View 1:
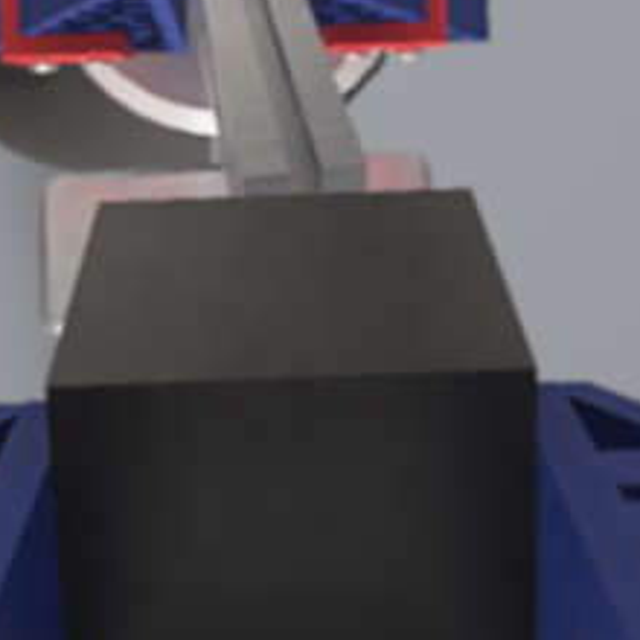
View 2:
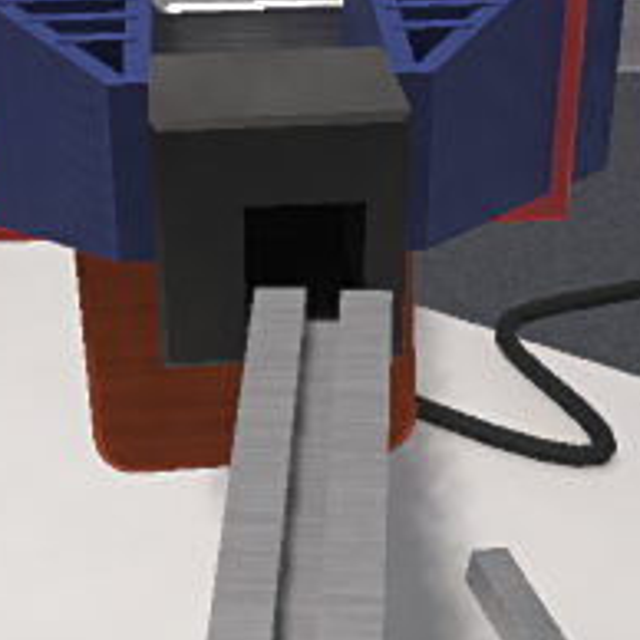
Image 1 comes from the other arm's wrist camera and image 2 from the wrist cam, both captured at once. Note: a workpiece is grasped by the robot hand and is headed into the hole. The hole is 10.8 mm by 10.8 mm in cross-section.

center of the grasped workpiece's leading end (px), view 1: [306, 224]
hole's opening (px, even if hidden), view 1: [323, 340]
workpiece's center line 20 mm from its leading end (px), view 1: [271, 99]
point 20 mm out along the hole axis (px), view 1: [312, 208]
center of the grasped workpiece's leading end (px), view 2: [322, 345]
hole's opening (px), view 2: [304, 262]
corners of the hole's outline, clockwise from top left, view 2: [243, 206], [366, 201], [363, 315], [245, 320]
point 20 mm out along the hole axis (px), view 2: [324, 359]
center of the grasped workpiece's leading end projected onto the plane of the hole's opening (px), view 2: [299, 232]
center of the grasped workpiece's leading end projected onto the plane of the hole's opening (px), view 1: [317, 381]
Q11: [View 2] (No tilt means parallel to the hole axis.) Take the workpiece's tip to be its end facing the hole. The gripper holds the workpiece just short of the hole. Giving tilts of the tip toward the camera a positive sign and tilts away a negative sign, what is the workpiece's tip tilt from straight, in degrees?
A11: +9°
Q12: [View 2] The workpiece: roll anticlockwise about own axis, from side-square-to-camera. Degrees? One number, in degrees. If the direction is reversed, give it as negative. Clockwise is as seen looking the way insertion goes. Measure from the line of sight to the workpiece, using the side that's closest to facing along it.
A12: +3
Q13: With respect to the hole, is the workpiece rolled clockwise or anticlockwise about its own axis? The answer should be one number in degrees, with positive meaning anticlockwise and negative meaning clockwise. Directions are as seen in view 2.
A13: 0
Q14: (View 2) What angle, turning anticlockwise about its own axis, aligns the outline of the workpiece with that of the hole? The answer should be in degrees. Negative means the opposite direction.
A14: 0
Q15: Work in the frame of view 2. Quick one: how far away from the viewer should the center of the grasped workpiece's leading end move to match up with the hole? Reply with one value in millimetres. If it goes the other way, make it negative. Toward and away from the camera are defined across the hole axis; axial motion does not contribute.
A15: +2.8
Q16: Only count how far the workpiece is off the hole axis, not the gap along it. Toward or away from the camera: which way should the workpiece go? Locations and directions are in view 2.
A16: Away from the camera
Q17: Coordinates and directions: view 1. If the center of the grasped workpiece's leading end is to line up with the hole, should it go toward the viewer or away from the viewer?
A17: toward
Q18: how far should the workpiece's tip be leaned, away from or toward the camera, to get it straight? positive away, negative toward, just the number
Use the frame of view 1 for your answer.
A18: -11°
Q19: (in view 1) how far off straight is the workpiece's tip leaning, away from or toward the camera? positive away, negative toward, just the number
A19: +11°
